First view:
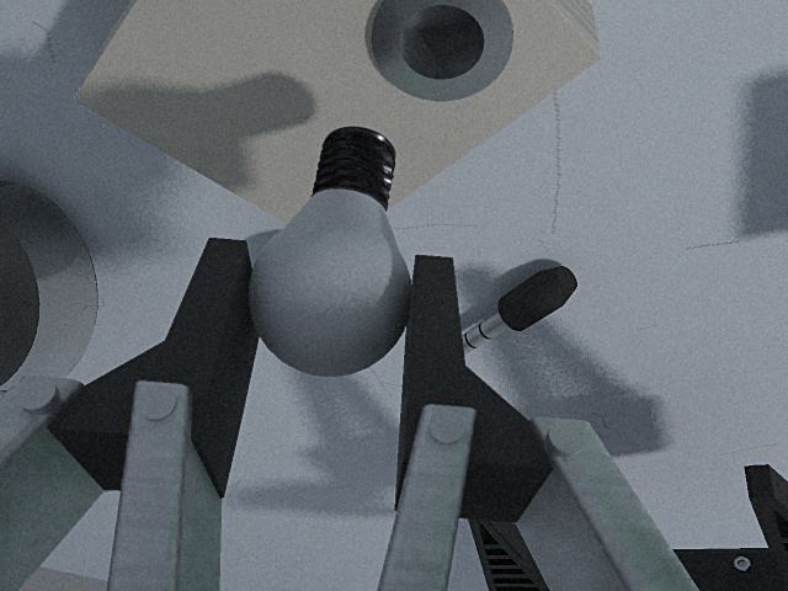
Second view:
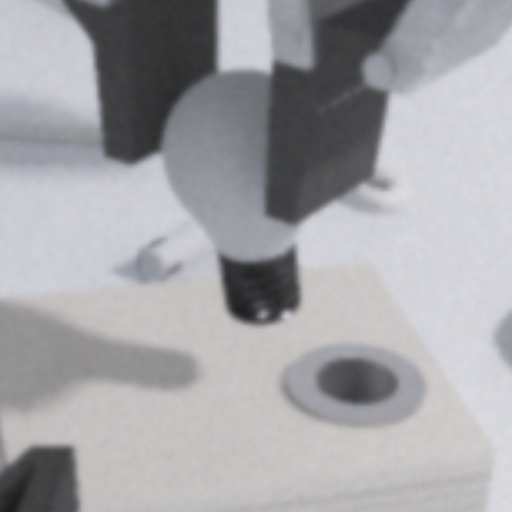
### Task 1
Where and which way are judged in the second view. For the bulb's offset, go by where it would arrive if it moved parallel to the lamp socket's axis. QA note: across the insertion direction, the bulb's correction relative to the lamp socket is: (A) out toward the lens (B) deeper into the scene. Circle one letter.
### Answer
B

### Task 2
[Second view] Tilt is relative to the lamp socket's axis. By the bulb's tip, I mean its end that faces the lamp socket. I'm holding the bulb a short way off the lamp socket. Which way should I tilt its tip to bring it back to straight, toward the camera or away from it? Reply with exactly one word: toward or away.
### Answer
toward

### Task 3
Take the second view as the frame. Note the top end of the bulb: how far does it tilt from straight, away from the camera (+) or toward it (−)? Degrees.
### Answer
-5°

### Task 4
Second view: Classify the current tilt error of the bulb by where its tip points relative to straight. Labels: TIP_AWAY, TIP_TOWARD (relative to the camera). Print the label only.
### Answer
TIP_AWAY

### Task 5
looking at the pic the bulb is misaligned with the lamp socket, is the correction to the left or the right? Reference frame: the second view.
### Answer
to the right

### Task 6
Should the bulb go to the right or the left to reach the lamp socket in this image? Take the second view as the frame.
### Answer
The right

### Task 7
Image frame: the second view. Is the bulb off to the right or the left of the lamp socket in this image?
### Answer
The left

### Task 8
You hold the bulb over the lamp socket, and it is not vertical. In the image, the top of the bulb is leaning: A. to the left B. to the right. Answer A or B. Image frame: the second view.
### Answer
A

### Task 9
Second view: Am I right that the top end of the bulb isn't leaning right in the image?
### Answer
Yes

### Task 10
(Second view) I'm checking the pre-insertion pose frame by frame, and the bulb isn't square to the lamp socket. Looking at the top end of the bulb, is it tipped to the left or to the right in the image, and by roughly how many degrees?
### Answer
To the left, about 8°
